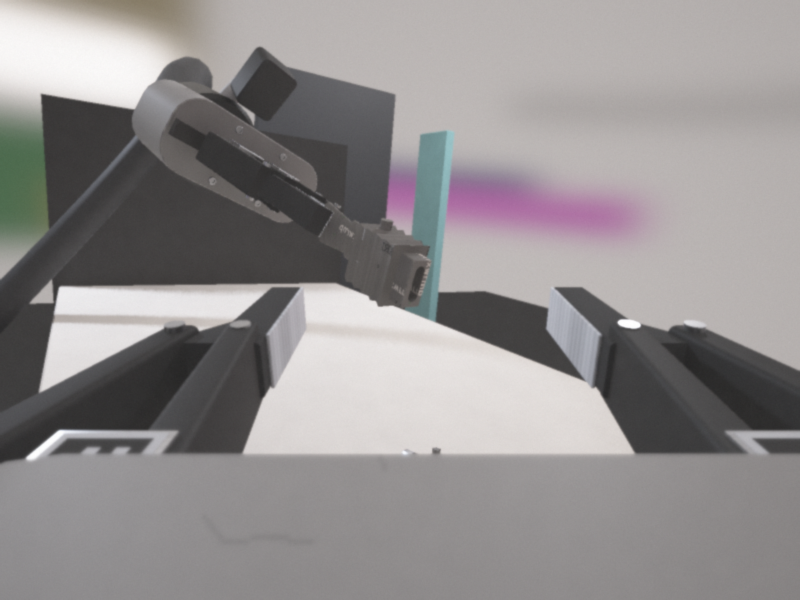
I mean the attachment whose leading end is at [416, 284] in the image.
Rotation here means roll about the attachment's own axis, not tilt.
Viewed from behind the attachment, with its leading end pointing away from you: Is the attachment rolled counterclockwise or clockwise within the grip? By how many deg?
clockwise, 21.3°

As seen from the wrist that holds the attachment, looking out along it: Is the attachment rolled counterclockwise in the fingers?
no

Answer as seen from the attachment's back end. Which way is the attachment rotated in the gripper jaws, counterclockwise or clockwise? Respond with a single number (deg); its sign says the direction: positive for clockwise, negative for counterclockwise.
21.3
